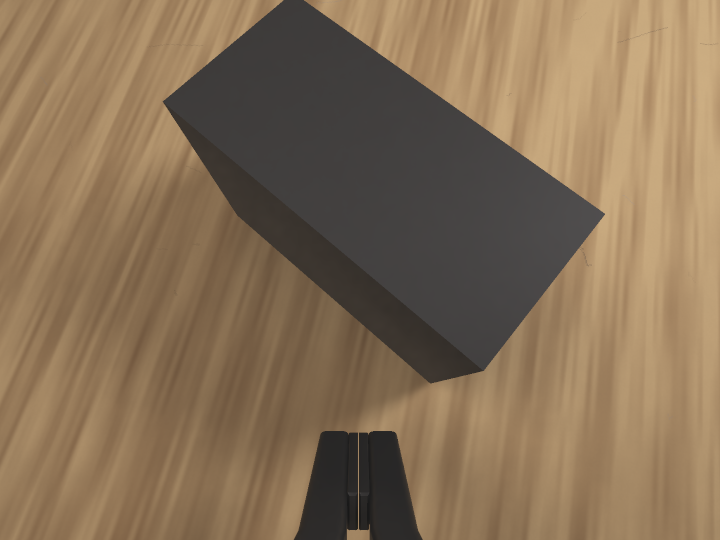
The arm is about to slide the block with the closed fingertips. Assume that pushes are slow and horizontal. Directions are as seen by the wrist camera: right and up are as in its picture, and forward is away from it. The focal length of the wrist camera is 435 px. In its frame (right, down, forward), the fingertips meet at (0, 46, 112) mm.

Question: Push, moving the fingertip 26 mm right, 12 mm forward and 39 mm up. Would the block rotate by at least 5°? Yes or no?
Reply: Yes

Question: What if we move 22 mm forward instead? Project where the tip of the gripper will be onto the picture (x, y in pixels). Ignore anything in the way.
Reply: (358, 419)

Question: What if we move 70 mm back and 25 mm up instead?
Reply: (356, 484)
